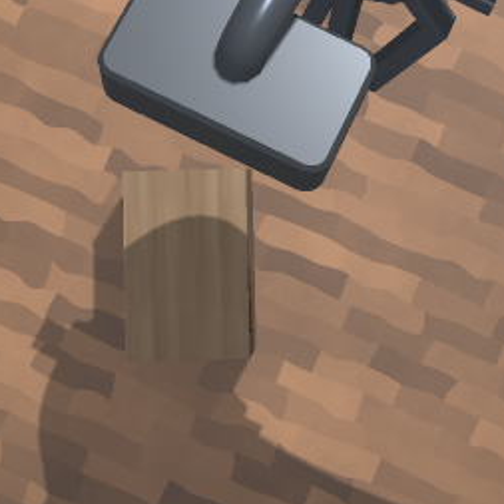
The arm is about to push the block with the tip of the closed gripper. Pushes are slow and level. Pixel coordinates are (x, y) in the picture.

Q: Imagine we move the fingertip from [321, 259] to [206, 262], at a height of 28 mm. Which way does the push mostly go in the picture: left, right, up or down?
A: left

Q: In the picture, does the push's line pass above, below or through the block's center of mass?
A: Through it

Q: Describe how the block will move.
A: It slides along with almost no turn.
